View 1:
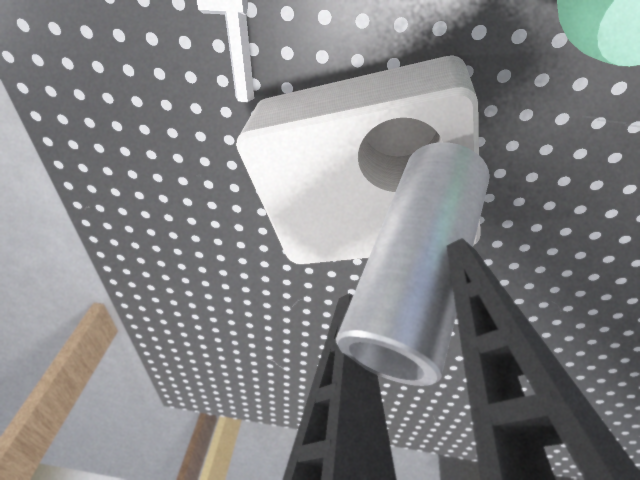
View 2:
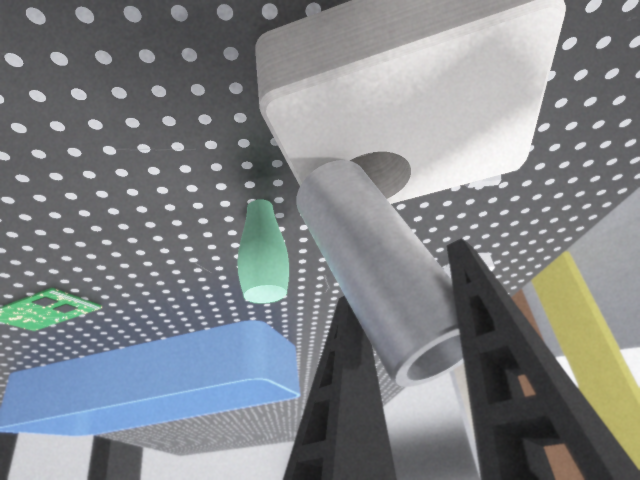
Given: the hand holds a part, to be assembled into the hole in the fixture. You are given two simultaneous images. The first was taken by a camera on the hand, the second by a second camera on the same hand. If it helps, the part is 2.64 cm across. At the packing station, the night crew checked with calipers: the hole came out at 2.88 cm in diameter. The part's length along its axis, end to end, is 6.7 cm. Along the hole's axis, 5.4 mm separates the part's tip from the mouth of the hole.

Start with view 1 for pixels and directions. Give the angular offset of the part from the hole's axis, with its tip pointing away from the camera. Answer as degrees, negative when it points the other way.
-8

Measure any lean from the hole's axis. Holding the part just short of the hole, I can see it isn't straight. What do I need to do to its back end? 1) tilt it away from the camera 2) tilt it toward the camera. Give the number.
2

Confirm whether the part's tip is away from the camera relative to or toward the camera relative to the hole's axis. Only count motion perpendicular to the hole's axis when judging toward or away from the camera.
Away

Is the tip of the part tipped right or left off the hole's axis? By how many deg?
17 degrees right

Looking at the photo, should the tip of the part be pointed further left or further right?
It should be pointed further left.
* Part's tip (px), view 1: (446, 174)
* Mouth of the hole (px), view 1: (400, 157)
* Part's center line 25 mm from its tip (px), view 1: (427, 232)
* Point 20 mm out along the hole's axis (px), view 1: (400, 192)
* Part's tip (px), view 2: (332, 193)
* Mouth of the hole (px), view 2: (371, 180)
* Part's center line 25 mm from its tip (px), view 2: (364, 241)
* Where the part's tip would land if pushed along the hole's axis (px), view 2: (329, 181)
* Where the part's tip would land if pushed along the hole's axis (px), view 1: (444, 165)

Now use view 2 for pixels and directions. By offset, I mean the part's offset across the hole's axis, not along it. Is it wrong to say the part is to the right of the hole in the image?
Yes

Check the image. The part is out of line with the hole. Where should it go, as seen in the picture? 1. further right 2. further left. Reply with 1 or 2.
1

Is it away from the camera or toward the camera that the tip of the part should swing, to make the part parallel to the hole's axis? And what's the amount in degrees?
9 degrees toward

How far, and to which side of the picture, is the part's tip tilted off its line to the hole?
17° to the left
